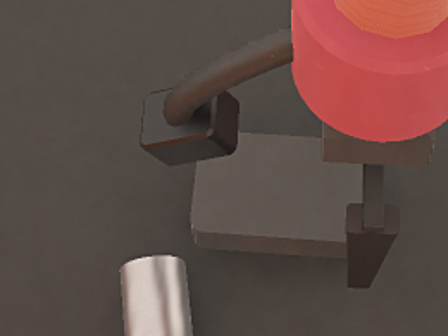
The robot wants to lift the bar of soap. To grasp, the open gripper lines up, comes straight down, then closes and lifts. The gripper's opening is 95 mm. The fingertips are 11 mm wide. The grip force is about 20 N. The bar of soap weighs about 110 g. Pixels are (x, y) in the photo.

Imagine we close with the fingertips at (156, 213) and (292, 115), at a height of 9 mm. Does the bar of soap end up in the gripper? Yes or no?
No
